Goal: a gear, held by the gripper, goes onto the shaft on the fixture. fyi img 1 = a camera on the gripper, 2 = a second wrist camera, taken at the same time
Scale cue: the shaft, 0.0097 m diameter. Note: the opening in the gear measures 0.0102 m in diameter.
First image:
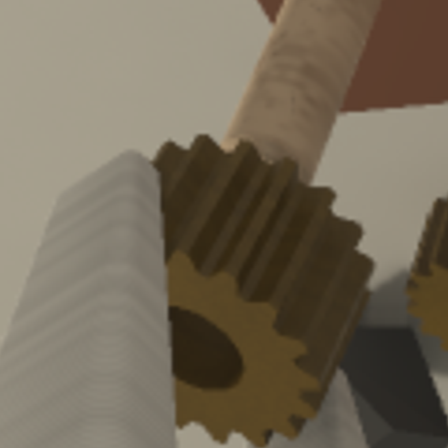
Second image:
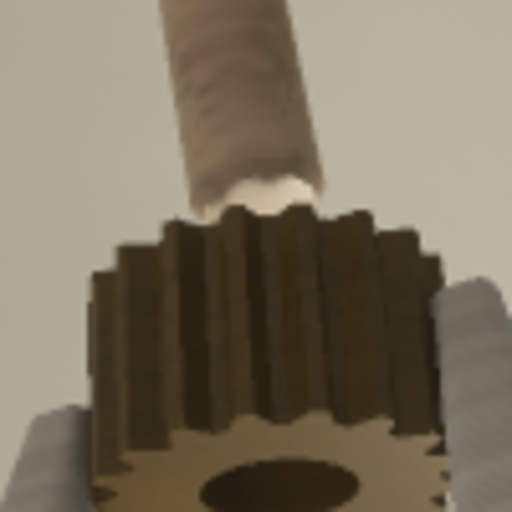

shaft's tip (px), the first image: (260, 177)
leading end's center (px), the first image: (252, 234)
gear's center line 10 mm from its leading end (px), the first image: (207, 315)
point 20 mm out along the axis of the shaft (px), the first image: (188, 351)
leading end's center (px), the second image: (266, 288)
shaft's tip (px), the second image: (259, 206)
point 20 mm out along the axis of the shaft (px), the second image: (309, 478)
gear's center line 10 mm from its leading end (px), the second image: (276, 432)
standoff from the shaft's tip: 7.5 mm
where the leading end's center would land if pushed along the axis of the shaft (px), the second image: (248, 192)
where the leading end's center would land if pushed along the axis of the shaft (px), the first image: (276, 173)

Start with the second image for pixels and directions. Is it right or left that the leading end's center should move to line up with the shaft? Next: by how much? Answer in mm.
right, 0.6 mm

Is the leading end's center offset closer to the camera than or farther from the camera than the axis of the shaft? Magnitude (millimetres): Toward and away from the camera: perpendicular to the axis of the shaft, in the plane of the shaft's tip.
closer, 2.2 mm

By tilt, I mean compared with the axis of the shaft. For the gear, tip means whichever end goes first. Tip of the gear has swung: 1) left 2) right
2

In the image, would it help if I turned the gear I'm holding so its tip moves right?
No

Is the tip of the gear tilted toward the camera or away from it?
toward

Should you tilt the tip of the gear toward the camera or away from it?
away

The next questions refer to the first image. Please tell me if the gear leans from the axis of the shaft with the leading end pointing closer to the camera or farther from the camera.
farther

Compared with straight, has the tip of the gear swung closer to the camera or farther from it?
farther
